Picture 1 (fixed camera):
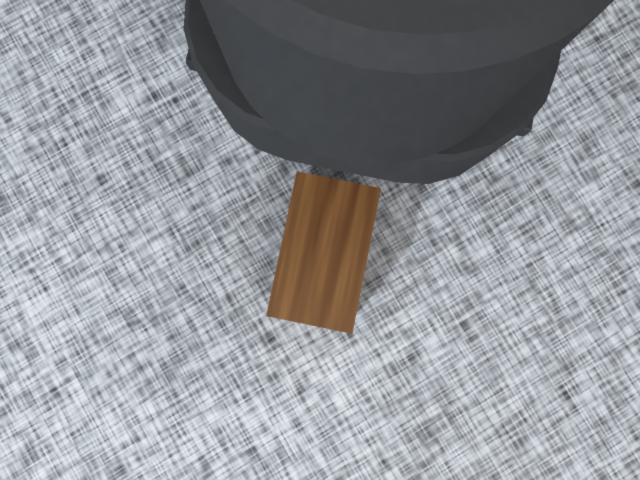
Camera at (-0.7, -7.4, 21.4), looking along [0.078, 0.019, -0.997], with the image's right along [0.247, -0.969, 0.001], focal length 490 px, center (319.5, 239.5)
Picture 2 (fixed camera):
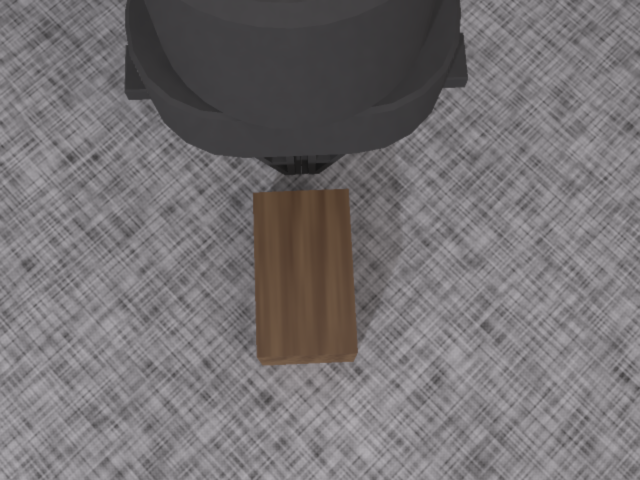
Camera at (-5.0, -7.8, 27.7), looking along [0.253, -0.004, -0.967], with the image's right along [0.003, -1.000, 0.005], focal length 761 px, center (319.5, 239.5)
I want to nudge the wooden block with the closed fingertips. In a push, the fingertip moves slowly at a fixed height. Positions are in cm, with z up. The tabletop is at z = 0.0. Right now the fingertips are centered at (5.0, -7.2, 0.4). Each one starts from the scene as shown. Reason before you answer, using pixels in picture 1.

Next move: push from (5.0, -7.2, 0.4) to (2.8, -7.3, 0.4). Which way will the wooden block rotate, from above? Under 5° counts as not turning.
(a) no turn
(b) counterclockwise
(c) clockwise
Center of mass: (323, 253)
Path: (345, 152) to (335, 200)
The line of the push goes through the center of mass.
That leaves almost no lever to turn it.
Answer: a

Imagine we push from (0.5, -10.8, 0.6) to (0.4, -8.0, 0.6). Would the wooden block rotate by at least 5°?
Center of mass: (323, 253)
Path: (404, 272) to (339, 259)
Looking along the push, its line passes 0.1 cm left of the center of mass.
That leaves almost no lever to turn it.
Answer: No.

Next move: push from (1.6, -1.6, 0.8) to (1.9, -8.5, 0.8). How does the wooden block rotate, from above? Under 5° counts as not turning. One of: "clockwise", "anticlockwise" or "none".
Center of mass: (323, 253)
Path: (199, 193) to (359, 226)
Looking along the push, its line passes 1.5 cm left of the center of mass.
Pushing on the left turns it clockwise.
Answer: clockwise

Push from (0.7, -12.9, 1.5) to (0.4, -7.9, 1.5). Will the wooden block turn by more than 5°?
Center of mass: (323, 253)
Path: (459, 280) to (337, 255)
The line of the push goes through the center of mass.
That leaves almost no lever to turn it.
Answer: No

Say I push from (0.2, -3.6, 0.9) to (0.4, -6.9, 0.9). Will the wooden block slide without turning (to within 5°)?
Center of mass: (323, 253)
Path: (237, 237) to (312, 252)
The line of the push goes through the center of mass.
That leaves almost no lever to turn it.
Answer: Yes.

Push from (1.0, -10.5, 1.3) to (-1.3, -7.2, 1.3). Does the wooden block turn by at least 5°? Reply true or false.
Center of mass: (323, 253)
Path: (403, 258) to (309, 294)
Looking along the push, its line passes 1.3 cm left of the center of mass.
Pushing on the left turns it clockwise.
Answer: true
